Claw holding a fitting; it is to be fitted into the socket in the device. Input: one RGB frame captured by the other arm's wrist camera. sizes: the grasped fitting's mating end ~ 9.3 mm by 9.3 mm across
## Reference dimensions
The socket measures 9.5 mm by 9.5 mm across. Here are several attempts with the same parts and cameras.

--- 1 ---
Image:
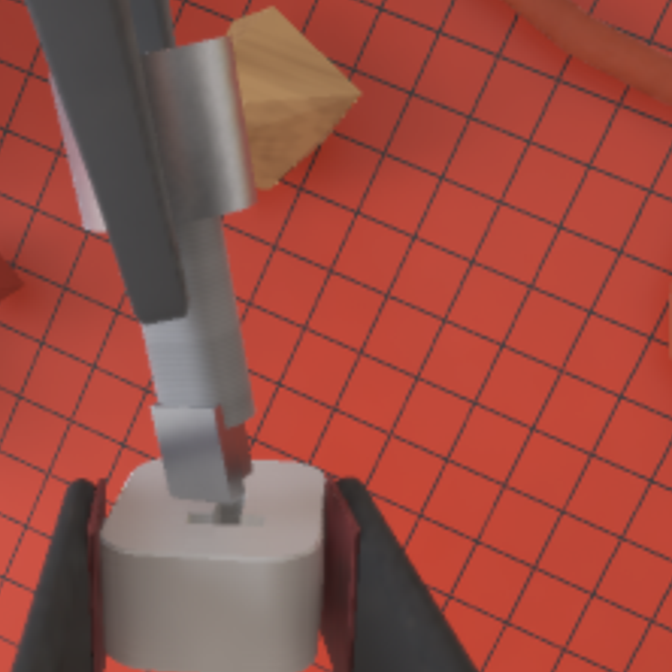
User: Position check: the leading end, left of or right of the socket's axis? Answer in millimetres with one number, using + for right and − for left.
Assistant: -0.8
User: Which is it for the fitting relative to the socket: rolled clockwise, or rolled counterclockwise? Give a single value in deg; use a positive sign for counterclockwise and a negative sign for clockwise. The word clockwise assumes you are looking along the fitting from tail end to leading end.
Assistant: -27
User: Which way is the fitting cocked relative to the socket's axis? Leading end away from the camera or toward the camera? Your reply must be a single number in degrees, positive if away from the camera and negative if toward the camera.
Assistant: 0
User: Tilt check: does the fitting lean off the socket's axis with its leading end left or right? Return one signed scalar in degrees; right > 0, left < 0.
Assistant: 10
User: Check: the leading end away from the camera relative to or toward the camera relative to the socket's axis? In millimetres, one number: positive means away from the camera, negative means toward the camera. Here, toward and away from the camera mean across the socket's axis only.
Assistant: -1.1
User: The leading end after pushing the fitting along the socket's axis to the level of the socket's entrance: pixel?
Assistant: (222, 512)
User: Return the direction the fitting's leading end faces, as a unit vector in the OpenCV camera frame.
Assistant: [0.19, 0.89, 0.41]

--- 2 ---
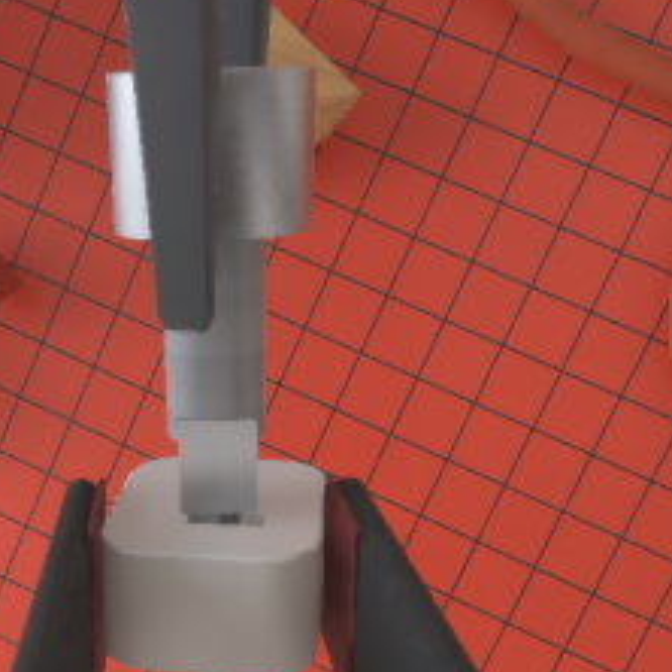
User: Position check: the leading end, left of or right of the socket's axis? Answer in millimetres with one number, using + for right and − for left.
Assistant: -1.4
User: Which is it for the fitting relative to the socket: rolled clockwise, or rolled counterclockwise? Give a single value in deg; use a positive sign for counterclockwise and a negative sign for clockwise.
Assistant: 9
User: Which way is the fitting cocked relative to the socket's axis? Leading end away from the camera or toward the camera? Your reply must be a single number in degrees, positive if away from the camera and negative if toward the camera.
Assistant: 0
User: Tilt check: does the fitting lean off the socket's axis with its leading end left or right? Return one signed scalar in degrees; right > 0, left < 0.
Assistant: 0
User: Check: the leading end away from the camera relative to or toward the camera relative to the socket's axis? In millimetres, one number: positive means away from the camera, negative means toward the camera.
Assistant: 0.1
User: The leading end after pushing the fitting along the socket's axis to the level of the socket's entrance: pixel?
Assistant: (217, 508)
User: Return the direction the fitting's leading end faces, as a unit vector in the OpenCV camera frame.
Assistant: [0.03, 0.90, 0.43]

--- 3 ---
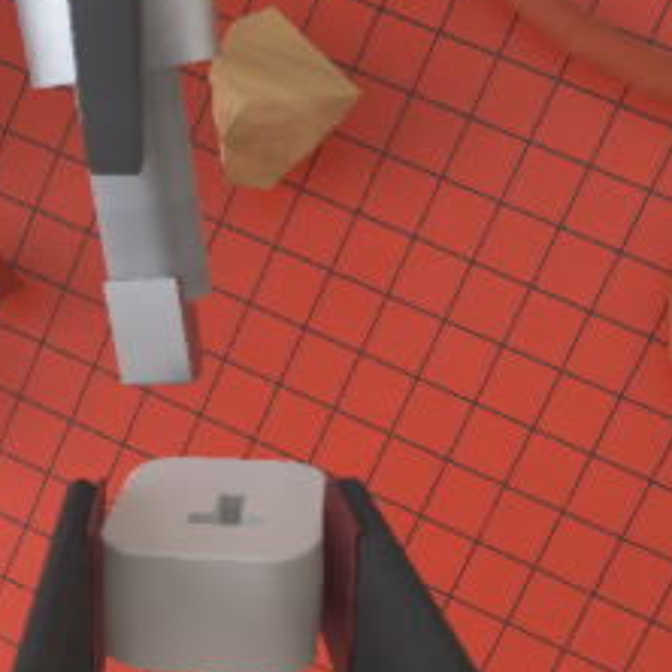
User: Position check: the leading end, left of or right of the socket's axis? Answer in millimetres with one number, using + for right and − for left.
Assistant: -6.3
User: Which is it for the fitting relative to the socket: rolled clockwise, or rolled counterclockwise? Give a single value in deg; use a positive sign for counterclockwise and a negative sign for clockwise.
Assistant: -18
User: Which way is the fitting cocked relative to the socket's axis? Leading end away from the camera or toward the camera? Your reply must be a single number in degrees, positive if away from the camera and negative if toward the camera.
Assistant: -1
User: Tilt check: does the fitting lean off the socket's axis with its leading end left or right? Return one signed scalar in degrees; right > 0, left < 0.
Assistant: 8
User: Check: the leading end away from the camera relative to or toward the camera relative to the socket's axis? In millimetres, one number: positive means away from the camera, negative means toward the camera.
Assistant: 0.2
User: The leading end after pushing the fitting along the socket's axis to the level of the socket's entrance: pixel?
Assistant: (178, 509)
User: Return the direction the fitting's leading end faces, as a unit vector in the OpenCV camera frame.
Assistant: [0.15, 0.90, 0.40]

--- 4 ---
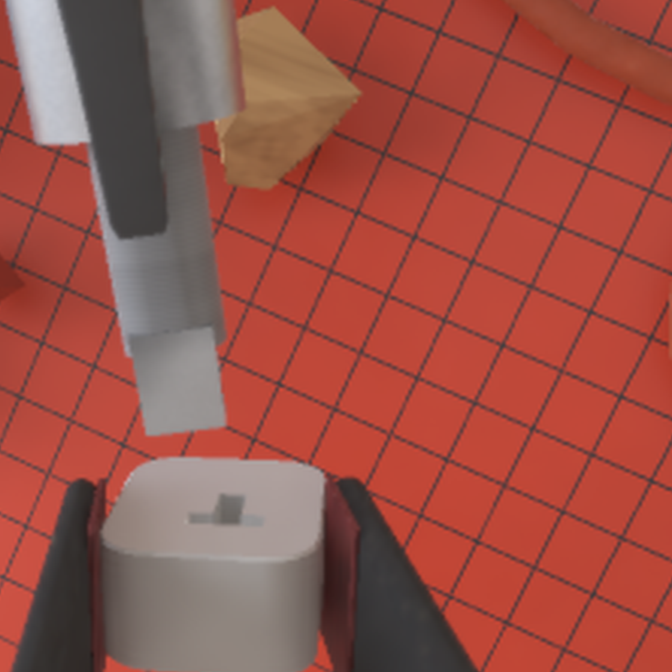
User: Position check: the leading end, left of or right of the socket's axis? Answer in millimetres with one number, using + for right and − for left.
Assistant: -4.9
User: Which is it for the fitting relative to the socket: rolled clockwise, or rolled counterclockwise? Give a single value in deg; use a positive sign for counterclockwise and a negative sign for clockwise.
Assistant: 7
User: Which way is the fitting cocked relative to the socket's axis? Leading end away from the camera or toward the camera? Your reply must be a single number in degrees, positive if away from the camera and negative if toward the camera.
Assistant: 5
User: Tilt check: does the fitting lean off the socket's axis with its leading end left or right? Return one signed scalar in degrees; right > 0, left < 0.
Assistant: 7
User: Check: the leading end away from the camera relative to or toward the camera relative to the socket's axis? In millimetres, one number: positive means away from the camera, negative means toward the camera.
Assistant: -2.5
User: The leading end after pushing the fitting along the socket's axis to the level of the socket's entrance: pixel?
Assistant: (189, 517)
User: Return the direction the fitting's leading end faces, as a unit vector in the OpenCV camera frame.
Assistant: [0.15, 0.86, 0.49]
